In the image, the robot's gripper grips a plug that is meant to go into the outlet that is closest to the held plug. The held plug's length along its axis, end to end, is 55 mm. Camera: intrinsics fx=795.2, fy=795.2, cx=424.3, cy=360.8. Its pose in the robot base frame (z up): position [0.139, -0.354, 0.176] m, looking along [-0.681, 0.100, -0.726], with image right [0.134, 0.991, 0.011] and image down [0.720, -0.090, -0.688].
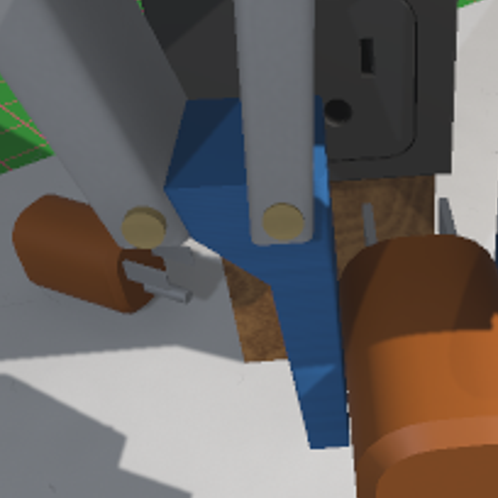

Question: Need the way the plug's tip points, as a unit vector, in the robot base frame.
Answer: [-1.00, 0.00, 0.00]
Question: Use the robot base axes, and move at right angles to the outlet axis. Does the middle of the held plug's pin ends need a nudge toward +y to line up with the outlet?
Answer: no
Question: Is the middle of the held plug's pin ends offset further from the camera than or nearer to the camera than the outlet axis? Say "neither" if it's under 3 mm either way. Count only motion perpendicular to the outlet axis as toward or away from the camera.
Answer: further
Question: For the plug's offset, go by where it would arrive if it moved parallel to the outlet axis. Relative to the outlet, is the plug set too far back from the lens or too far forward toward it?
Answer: Too far back from the lens, 11.0 mm.
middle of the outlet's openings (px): [335, 85]
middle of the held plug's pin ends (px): [405, 239]
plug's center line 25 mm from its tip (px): [424, 340]
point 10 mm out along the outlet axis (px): [338, 111]
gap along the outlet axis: 36.4 mm
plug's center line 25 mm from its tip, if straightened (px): [424, 340]
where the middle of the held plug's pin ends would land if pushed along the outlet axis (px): [384, 129]
